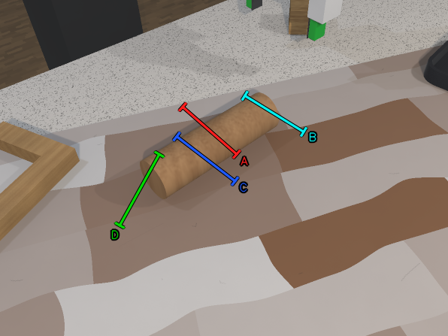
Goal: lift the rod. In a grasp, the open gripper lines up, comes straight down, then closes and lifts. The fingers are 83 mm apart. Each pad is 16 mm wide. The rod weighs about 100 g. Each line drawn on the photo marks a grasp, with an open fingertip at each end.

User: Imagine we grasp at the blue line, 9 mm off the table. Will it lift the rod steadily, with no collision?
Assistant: Yes
